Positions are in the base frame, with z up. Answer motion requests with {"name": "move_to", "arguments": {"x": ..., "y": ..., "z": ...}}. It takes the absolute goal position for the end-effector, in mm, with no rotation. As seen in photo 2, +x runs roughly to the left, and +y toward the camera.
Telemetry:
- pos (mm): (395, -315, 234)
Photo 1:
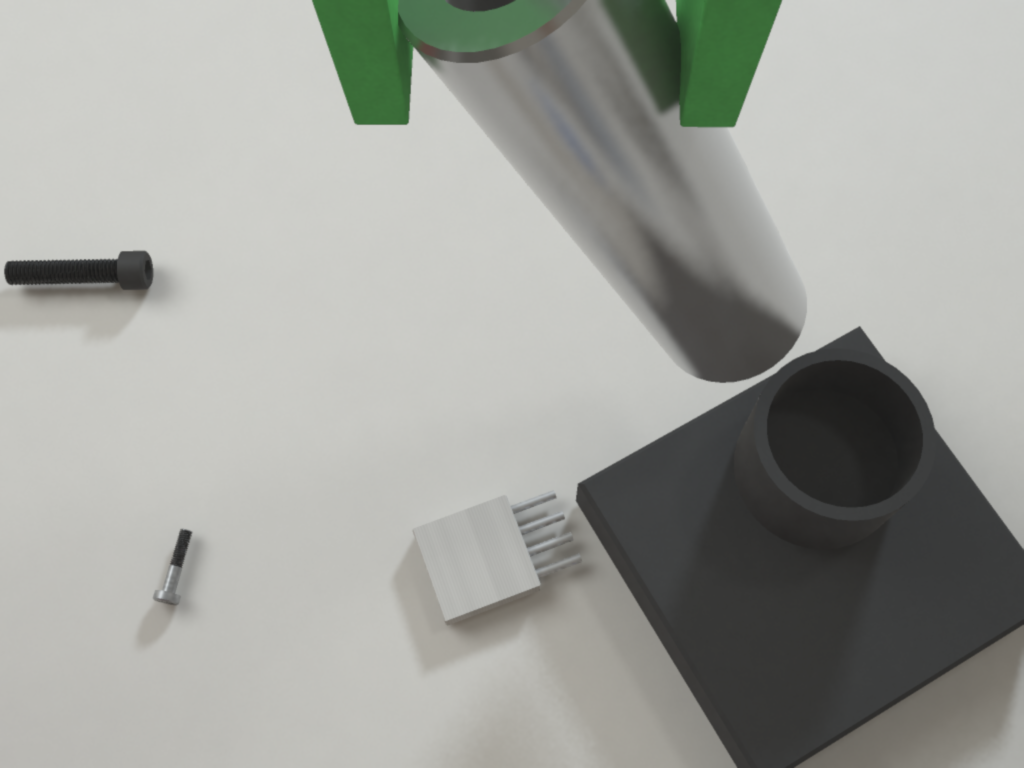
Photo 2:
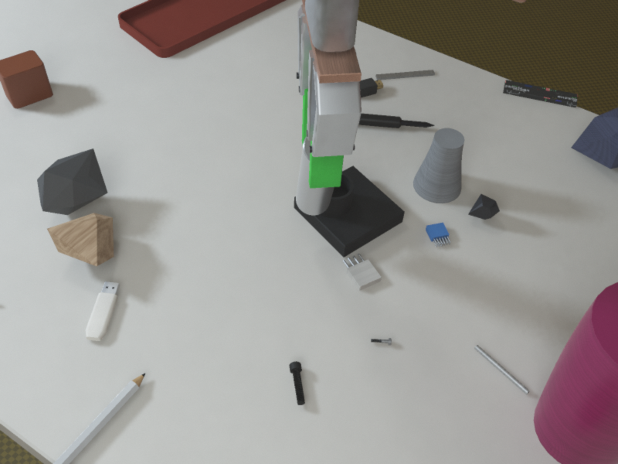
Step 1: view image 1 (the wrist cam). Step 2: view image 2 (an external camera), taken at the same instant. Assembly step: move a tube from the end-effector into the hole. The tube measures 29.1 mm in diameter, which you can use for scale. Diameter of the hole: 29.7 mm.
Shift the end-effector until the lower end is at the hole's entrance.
{"name": "move_to", "arguments": {"x": 378, "y": -341, "z": 226}}
